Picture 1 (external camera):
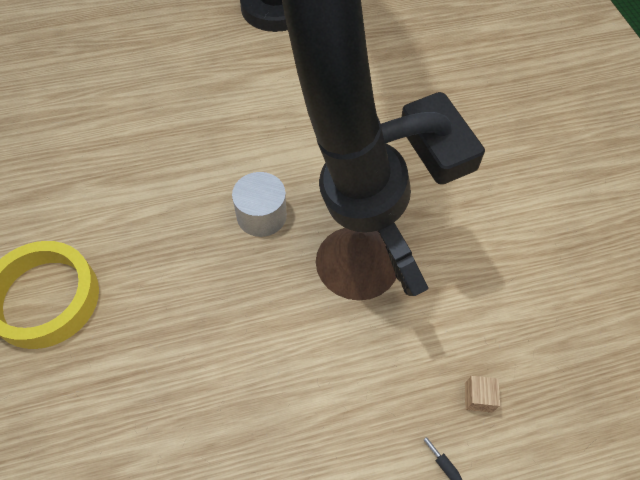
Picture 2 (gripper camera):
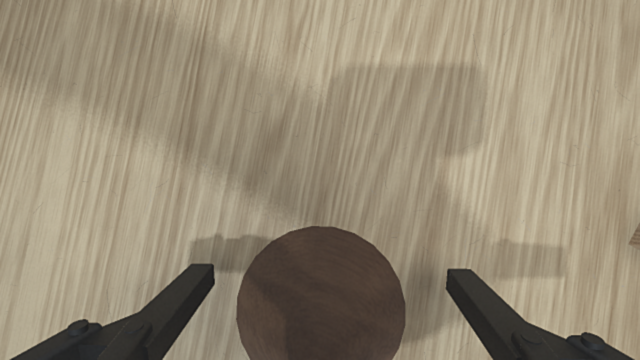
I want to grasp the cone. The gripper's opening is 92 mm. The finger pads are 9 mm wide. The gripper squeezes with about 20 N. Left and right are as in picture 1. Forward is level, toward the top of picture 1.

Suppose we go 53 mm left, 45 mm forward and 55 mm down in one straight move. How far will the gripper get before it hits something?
About 27 mm
